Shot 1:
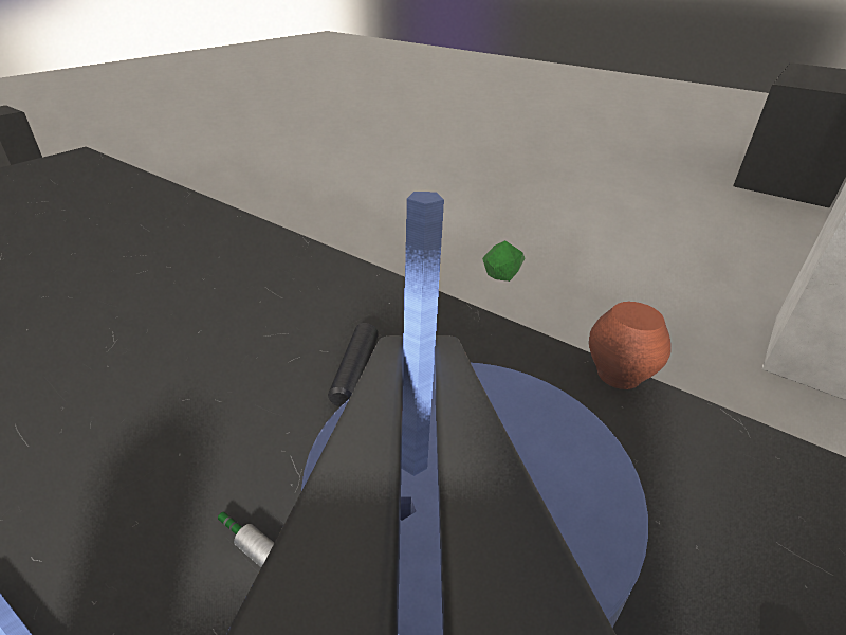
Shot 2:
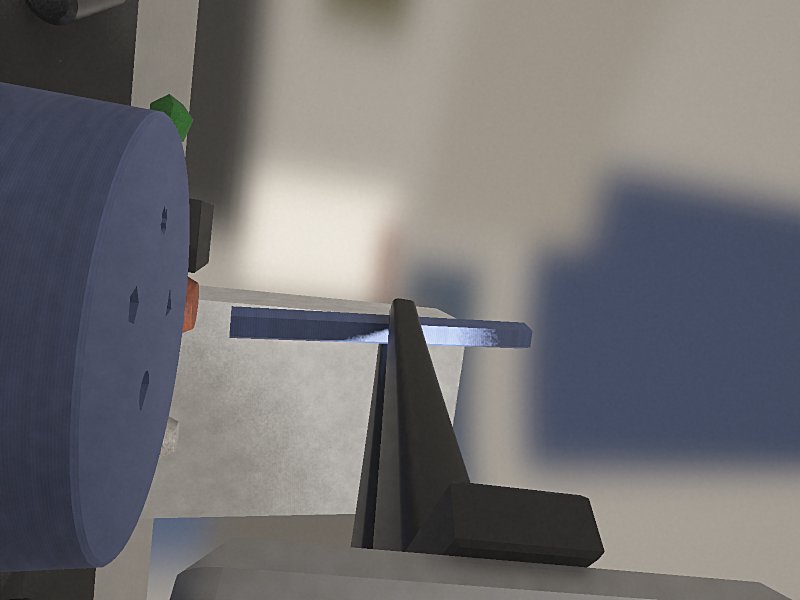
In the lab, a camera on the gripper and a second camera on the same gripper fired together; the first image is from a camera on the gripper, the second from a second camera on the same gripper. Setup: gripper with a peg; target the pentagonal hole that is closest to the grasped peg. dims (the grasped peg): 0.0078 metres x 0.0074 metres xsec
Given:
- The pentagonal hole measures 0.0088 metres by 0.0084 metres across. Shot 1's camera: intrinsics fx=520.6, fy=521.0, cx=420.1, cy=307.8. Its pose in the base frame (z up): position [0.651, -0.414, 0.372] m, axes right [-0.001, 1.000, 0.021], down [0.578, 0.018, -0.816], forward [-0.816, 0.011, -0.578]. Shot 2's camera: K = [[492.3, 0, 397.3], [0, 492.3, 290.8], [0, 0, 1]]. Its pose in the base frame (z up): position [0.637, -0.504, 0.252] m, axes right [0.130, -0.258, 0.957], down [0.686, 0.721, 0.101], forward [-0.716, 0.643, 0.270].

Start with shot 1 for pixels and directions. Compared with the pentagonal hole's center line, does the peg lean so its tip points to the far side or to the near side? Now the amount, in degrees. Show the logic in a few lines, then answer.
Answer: If it were straight, the peg would be seen about 38° from end-on
It's seen about 42° from end-on
Its back end leans 42 - 38 = 4° to the far side, so its tip points to the near side
Answer: 4° to the near side

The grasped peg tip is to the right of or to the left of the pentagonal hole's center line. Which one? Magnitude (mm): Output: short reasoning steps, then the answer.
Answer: Tip at (414, 465), pentagonal hole at (402, 507)
Gap along the axis ≈ 20.5 mm
Pushed straight in, it lands at (413, 506)
Its miss has a component of 10.7 px right
Scale that way ≈ 3.17 px/mm
Offset = 10.7 / 3.17 = 3.4 mm
Answer: 3.4 mm right

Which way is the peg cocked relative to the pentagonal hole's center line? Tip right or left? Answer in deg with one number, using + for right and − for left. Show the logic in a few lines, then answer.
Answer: Tip at (414, 465)
50 mm back along its center line: (420, 322)
If it were straight, that would be at (416, 329)
The difference has a component of 3.4 px right
At about 4.16 px/mm, that's 3.4 / 4.16 = 0.8 mm
Its back end leans asin(0.8 / 50) = 1° that way, so its tip points left
Answer: -1

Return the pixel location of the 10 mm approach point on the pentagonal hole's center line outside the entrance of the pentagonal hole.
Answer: (402, 487)

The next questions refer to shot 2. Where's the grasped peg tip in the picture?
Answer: (230, 323)

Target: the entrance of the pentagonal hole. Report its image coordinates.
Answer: (133, 306)

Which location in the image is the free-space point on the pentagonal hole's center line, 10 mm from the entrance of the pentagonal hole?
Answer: (182, 310)

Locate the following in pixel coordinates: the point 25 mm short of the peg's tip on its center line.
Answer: (333, 327)

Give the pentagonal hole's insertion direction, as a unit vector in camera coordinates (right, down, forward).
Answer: [-0.96, -0.10, -0.27]

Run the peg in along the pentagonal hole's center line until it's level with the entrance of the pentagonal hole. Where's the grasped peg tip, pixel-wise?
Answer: (135, 315)
